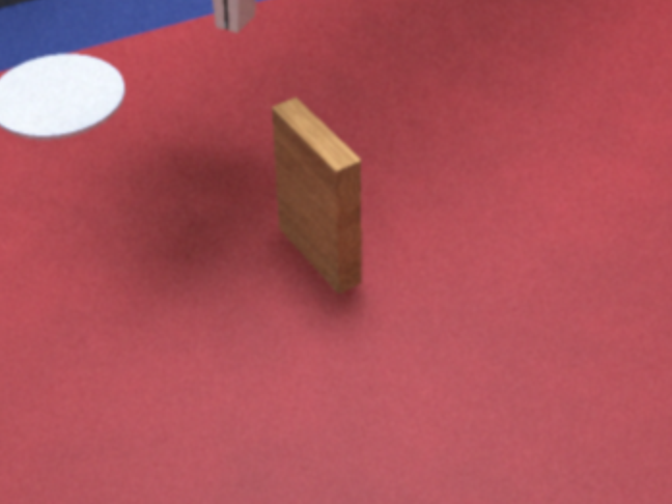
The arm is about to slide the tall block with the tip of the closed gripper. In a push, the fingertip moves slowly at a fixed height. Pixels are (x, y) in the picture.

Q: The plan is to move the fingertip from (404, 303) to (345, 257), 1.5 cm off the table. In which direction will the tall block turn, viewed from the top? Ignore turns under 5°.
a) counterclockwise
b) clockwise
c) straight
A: c
